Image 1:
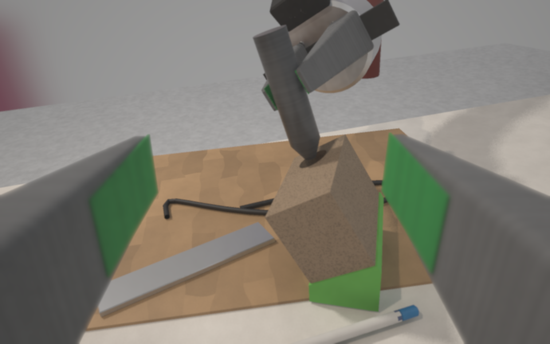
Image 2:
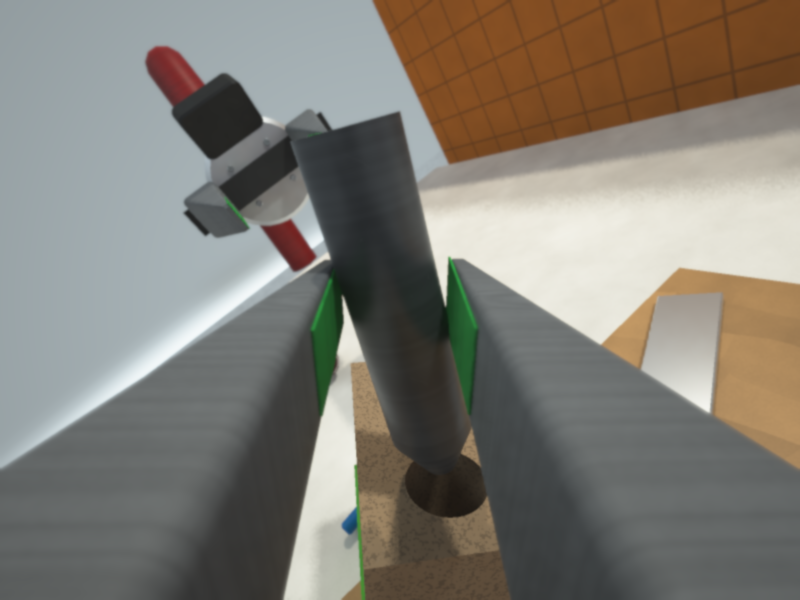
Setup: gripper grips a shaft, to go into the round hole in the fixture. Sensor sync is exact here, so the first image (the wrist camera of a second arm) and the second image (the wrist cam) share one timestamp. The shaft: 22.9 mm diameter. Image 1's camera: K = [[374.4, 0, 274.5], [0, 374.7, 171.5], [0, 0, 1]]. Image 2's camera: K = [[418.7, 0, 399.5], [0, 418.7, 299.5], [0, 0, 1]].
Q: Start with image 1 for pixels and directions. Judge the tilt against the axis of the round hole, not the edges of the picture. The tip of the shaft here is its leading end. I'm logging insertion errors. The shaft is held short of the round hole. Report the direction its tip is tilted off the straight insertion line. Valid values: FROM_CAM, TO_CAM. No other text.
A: FROM_CAM
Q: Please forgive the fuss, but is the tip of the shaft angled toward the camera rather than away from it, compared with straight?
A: No
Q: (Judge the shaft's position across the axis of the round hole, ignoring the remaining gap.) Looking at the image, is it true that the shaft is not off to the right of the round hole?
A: Yes
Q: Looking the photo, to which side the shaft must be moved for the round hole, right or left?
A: Right
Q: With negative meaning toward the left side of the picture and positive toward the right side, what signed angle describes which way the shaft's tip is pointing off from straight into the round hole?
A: -12.1°
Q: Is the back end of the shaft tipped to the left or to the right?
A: right
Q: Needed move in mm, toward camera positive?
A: -3.8 mm
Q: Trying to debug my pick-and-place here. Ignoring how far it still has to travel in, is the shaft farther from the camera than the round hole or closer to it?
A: Closer
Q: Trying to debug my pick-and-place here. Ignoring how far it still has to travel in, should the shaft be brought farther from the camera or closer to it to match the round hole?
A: Farther
